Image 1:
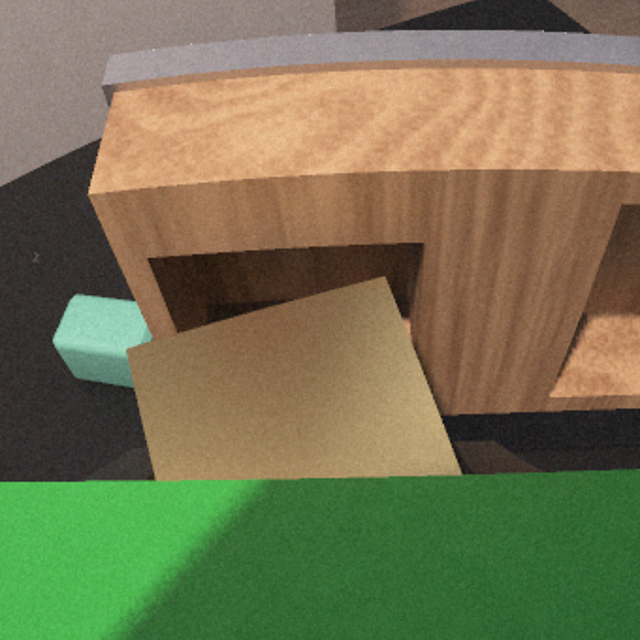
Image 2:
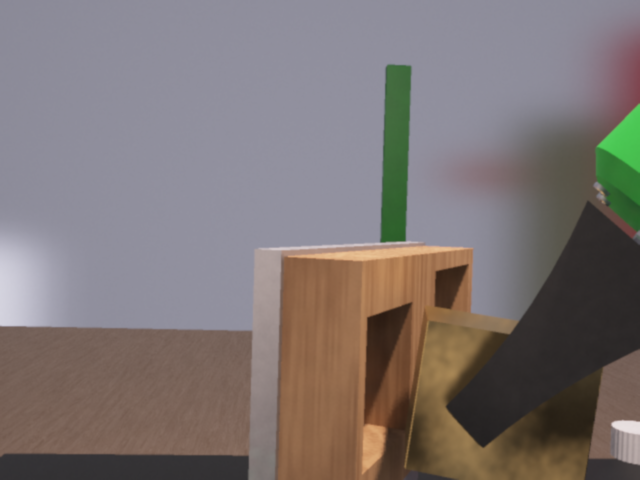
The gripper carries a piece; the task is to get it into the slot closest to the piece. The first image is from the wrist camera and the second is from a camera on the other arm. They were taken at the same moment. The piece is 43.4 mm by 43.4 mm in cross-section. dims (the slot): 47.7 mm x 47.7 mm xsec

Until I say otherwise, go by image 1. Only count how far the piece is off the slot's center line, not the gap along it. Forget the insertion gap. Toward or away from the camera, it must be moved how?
Away from the camera

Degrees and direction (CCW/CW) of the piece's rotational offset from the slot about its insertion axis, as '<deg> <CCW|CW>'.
2 CW

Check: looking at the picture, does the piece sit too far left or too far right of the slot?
Too far left

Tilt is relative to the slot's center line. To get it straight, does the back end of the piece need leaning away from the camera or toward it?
Toward the camera

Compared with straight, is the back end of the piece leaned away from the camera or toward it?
Away from the camera

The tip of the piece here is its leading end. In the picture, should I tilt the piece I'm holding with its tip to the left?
No

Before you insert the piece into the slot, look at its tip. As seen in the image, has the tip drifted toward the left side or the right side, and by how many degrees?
The left side, 17 degrees
